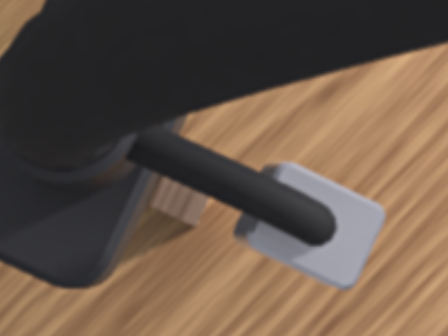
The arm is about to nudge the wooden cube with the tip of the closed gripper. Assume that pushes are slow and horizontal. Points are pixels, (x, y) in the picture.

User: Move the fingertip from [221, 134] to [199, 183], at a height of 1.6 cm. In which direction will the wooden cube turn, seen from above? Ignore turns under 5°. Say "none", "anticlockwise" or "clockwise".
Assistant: clockwise
